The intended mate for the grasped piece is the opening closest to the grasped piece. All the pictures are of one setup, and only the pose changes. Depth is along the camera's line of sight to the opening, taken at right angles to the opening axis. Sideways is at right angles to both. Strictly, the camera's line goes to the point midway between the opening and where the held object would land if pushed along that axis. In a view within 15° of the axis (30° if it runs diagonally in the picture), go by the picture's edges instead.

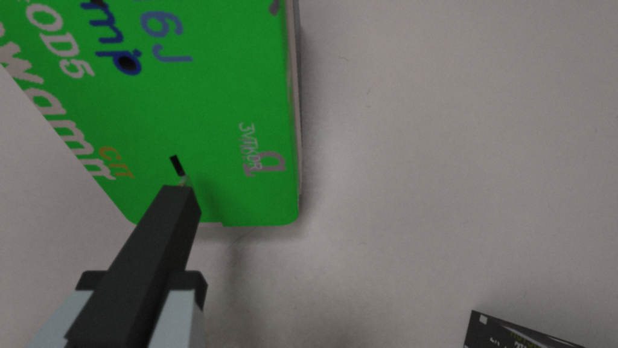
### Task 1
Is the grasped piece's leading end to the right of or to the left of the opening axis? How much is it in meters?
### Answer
Right, 0.0049 m
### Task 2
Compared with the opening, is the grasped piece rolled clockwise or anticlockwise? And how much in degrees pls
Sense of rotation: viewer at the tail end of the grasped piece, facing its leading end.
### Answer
Clockwise, 2°
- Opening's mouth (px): (178, 166)
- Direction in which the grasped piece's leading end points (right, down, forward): [0.09, -0.72, 0.69]

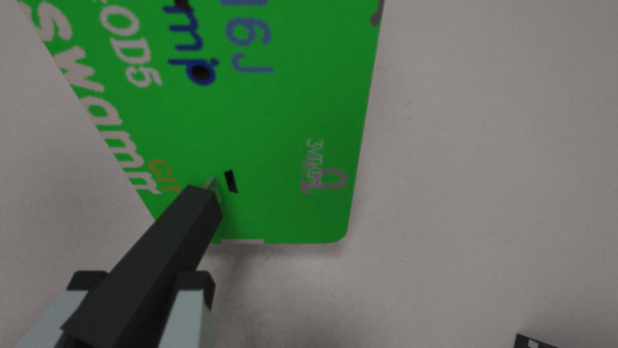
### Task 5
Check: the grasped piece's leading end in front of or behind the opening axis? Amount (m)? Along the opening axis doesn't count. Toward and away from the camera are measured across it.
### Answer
Behind, 0.0029 m
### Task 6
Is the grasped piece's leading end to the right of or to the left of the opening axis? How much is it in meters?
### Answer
Left, 0.0040 m
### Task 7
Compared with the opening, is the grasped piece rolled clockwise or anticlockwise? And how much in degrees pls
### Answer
0°
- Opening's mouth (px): (230, 182)
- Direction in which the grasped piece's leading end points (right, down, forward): [0.32, -0.71, 0.63]

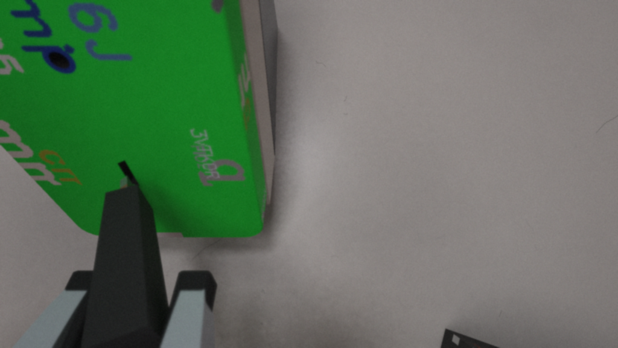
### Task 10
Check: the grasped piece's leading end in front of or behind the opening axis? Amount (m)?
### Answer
Behind, 0.0029 m
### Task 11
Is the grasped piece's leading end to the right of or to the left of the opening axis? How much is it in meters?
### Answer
Right, 0.0021 m
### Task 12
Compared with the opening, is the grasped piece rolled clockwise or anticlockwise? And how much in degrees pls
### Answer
0°
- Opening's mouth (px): (128, 173)
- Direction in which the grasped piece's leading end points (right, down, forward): [-0.35, -0.70, 0.62]

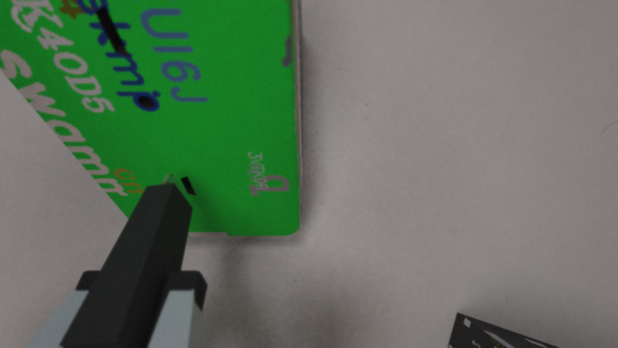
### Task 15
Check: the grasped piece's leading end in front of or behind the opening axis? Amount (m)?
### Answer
In front, 0.0094 m
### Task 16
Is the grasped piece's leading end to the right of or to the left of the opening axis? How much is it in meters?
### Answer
Left, 0.0039 m
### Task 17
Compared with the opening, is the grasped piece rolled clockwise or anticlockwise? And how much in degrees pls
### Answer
Anticlockwise, 10°
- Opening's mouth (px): (188, 186)
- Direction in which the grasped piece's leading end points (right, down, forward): [0.00, -0.75, 0.66]

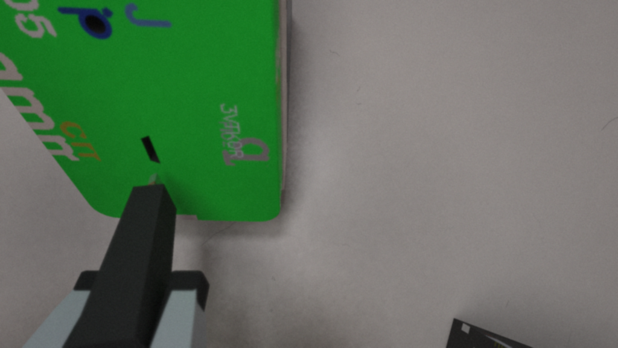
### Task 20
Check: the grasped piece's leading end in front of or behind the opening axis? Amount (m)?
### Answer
Behind, 0.0079 m
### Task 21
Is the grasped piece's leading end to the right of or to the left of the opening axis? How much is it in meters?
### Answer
Right, 0.0058 m
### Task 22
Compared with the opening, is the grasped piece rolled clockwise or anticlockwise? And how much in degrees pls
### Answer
Anticlockwise, 3°
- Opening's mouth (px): (150, 150)
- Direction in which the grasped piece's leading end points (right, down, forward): [-0.13, -0.74, 0.66]

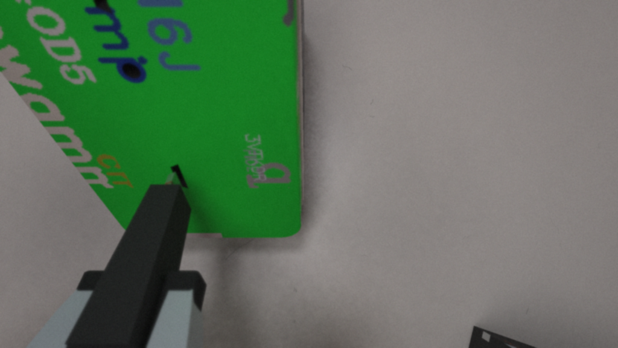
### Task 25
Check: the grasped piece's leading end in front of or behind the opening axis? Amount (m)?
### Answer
0.0000 m
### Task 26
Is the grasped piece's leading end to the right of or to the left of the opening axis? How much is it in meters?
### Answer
0.0000 m
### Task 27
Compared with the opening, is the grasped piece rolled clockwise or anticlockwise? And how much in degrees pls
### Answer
0°
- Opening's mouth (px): (179, 176)
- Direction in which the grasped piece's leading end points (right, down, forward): [0.00, -0.75, 0.66]
